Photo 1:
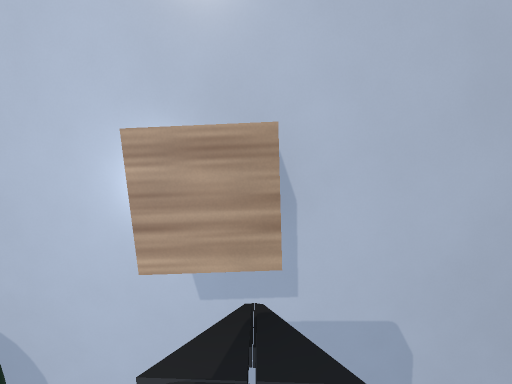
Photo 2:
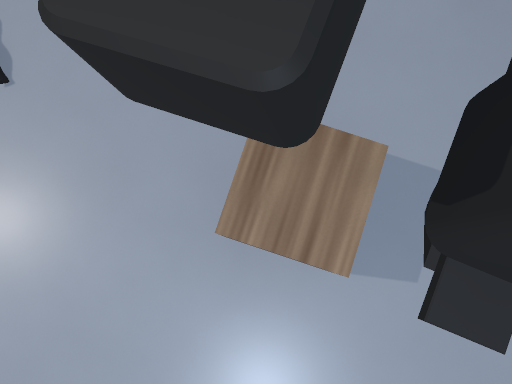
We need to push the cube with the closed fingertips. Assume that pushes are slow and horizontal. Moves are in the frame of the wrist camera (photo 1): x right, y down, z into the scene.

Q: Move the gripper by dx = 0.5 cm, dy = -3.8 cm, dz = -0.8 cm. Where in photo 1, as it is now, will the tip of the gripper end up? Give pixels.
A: (266, 228)

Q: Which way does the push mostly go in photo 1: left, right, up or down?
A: up

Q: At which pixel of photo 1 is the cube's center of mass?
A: (215, 188)

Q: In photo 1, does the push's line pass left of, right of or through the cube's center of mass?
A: Right of it

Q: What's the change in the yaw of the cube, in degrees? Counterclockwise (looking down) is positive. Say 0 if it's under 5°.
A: 11
